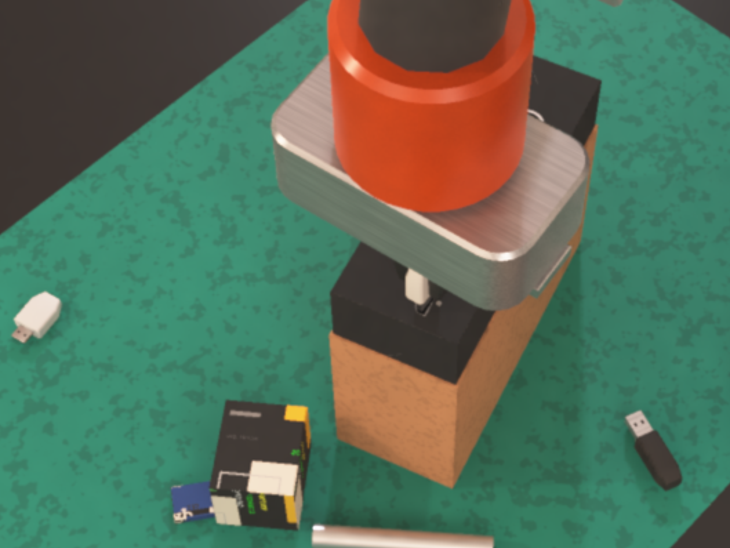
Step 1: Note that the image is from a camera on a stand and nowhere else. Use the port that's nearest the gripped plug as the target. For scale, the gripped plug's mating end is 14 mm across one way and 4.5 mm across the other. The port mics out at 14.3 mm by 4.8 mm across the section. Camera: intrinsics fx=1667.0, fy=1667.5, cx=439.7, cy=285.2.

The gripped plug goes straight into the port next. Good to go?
Not yet. Twist the gripped plug 8 degrees counterclockwise, as seen from its tail end. Then guide it straight in.
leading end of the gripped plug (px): (426, 296)
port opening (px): (426, 298)
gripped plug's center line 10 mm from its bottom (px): (426, 282)
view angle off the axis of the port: 32 degrees
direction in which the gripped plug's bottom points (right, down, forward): [0.00, 0.54, 0.84]
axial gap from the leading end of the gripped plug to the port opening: 1.5 mm
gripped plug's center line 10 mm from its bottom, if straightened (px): (427, 282)
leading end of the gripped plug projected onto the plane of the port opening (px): (426, 298)
